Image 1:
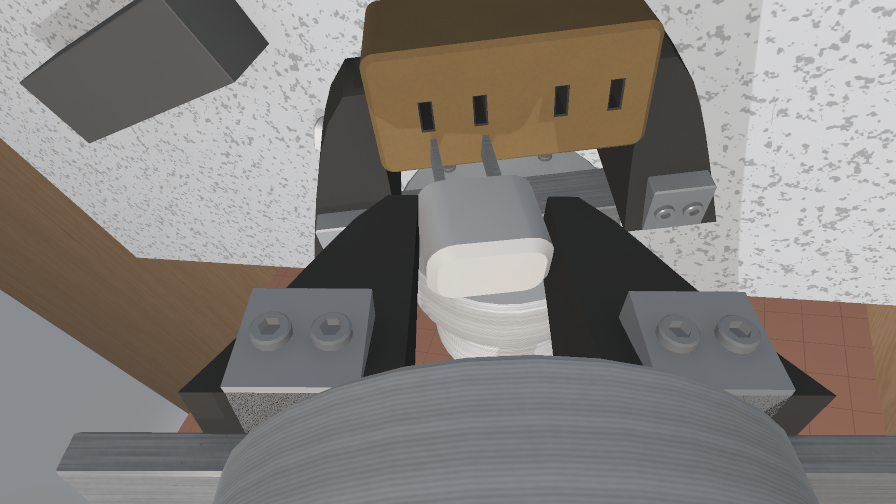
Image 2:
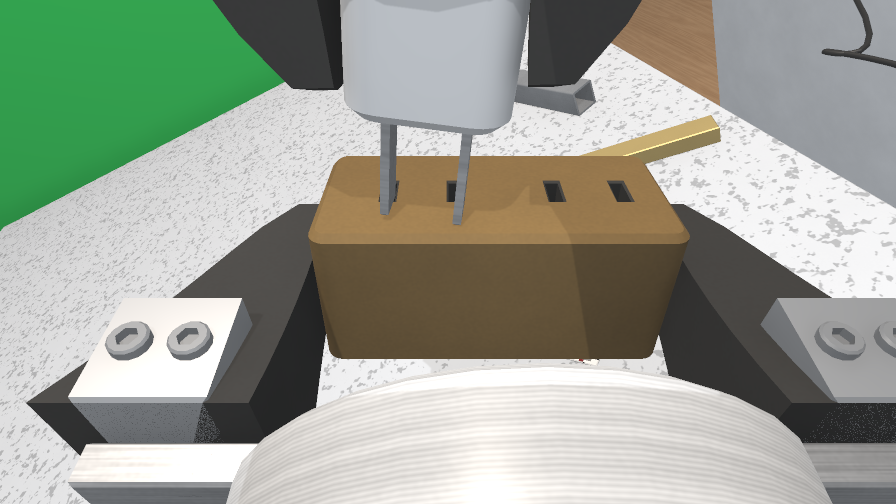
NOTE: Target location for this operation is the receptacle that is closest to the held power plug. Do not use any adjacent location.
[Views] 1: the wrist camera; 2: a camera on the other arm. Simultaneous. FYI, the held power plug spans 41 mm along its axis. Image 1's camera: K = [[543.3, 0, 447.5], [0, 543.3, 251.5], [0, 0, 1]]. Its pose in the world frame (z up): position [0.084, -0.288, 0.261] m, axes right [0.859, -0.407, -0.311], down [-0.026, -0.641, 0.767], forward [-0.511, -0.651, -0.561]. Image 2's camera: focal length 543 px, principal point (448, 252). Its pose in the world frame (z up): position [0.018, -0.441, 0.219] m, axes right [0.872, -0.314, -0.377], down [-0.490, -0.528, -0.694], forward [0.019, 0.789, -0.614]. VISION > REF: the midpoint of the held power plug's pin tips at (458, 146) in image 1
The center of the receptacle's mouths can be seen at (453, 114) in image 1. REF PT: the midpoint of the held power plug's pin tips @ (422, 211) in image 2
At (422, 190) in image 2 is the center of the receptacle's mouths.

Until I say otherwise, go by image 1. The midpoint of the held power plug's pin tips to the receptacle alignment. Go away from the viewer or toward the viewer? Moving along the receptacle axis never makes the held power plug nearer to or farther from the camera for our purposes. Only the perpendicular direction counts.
Toward
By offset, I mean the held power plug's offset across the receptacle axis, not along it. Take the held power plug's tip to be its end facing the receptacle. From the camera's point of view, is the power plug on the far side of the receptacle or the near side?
The far side
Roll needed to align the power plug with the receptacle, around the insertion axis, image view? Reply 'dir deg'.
ccw 7
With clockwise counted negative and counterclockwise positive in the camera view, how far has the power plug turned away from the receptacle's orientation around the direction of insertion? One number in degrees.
-7°
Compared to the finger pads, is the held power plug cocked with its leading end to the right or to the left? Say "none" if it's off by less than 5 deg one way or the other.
Left
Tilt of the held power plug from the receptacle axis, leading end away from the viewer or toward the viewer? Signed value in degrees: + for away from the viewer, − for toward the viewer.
-3
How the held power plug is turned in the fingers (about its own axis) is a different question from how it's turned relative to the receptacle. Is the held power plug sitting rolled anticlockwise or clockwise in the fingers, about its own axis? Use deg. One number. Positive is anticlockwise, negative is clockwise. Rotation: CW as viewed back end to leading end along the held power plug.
0
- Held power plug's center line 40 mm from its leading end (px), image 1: (491, 272)
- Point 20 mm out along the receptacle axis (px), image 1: (459, 166)
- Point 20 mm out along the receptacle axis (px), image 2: (419, 88)
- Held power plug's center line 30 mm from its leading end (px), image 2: (434, 39)
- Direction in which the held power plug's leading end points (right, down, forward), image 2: [-0.08, 0.77, 0.63]
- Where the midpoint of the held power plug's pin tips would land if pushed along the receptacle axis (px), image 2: (423, 215)
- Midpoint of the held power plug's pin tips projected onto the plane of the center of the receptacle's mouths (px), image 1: (458, 144)
